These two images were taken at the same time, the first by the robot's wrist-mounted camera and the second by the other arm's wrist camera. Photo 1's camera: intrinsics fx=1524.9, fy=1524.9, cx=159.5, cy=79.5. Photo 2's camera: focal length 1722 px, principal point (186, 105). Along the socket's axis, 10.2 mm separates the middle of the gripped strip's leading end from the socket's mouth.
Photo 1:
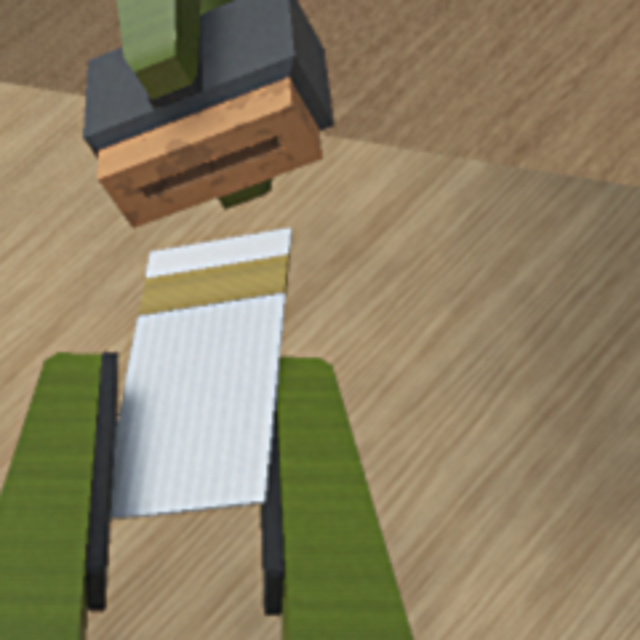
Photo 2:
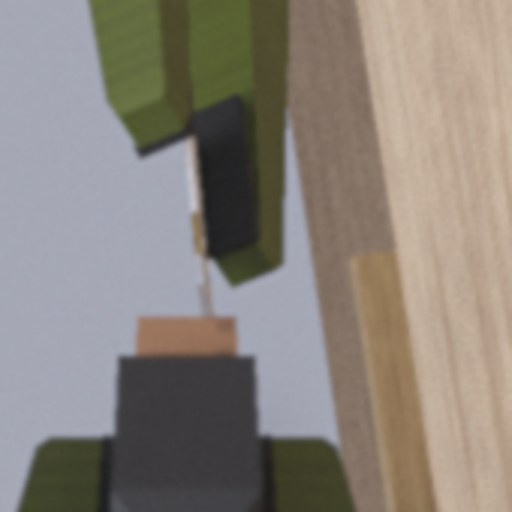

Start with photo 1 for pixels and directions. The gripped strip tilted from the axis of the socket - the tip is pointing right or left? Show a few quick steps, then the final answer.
Tip at (220, 243)
30 mm back along its center line: (188, 454)
If it were straight, that would be at (228, 458)
The difference has a component of 40.1 px left
At about 10.21 px/mm, that's 40.1 / 10.21 = 3.9 mm
Its back end leans asin(3.9 / 30) = 7° that way, so its tip points right
So: right
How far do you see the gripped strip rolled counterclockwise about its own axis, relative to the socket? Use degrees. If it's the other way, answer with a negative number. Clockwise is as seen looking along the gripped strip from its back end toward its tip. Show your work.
Across its tip, its midline runs from (152, 254) to (291, 230)
Matched to the socket, that would run from (155, 260) to (288, 224)
So it's rolled about 7° clockwise
So: -7
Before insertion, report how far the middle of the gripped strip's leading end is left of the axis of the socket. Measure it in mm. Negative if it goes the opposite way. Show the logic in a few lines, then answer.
Tip at (220, 243), socket at (209, 169)
Gap along the axis ≈ 10.2 mm
Pushed straight in, it lands at (218, 182)
Its miss has a component of 8.3 px right
Scale that way ≈ 8.46 px/mm
Offset = 8.3 / 8.46 = 1.0 mm
So: -1.0
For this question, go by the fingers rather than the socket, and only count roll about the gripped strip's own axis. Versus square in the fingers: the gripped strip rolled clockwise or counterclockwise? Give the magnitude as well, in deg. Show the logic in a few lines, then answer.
Across its tip, its midline runs from (152, 254) to (291, 230)
Square in the fingers, that would run from (147, 236) to (294, 249)
So it's rolled about 20° counterclockwise
So: 20° counterclockwise
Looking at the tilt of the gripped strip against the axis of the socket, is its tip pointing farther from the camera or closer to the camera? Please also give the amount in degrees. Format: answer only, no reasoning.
1° farther
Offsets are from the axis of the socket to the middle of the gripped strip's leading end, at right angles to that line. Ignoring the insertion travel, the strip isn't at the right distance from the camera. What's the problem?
It's too far from the camera.
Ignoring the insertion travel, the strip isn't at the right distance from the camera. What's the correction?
Bring it closer to the camera.
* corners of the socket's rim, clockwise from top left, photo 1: (138, 189), (275, 138), (281, 148), (145, 199)
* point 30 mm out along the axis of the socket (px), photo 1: (215, 364)
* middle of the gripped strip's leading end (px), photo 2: (210, 340)
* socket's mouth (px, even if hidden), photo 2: (186, 413)
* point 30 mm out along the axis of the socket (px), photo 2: (186, 216)
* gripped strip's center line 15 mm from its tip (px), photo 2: (199, 232)
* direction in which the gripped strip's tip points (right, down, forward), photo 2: [0.07, 0.67, -0.74]
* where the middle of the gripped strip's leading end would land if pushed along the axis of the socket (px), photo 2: (211, 413)
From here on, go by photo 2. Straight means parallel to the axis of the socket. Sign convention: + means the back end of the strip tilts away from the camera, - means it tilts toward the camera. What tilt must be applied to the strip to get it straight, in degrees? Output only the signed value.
+7
